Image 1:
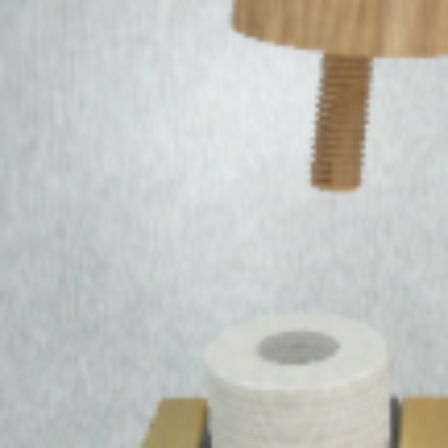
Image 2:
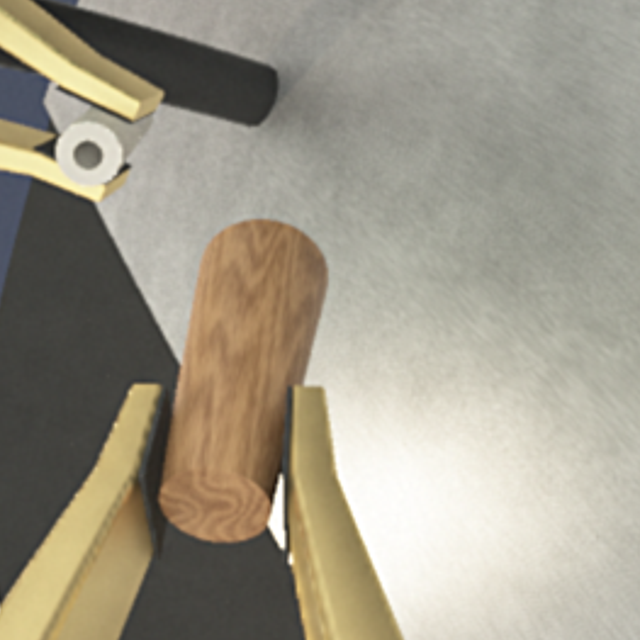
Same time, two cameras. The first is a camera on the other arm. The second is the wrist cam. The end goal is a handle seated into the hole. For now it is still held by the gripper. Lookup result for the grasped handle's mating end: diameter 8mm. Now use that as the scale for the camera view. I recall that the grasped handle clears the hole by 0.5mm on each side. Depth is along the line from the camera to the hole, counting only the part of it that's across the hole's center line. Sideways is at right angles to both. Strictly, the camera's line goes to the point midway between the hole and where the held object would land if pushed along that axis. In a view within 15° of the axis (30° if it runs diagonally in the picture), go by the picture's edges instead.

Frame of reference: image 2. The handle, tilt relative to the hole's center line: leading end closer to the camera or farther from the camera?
closer
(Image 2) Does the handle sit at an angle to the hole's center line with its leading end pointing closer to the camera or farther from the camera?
closer
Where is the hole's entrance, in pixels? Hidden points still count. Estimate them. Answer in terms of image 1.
(297, 347)
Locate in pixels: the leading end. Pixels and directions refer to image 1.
(334, 185)
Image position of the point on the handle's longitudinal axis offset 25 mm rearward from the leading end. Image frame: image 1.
(351, 17)
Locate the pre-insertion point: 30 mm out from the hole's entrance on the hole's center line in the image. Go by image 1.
(289, 63)
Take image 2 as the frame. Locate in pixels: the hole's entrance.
(88, 155)
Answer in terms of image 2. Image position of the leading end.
(273, 234)
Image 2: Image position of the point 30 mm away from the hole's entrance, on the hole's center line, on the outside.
(55, 193)
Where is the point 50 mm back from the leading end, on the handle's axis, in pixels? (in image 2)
(250, 337)
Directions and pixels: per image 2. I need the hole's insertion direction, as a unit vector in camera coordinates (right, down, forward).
[-0.01, -0.64, 0.77]
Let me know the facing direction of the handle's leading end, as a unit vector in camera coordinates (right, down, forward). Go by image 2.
[0.05, -0.71, 0.71]
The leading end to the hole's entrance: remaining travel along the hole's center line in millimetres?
1 mm
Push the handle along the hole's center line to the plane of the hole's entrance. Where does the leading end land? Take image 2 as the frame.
(273, 233)
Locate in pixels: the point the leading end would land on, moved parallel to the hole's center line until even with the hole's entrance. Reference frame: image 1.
(334, 188)
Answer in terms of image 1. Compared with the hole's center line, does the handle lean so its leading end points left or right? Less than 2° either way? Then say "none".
left
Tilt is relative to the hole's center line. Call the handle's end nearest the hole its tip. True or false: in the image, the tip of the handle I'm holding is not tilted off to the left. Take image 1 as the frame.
False
